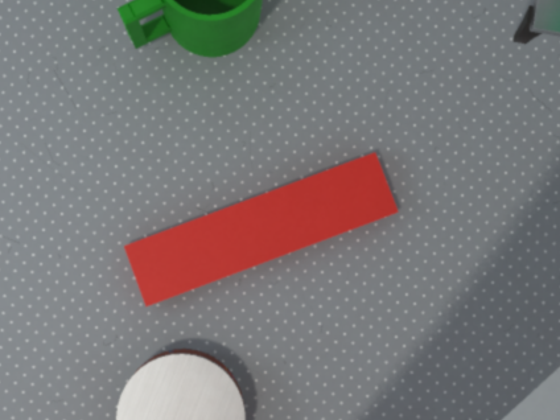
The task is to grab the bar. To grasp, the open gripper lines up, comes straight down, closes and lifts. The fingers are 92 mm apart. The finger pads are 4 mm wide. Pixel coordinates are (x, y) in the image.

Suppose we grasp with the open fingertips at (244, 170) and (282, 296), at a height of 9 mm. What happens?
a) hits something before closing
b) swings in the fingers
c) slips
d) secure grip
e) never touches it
d
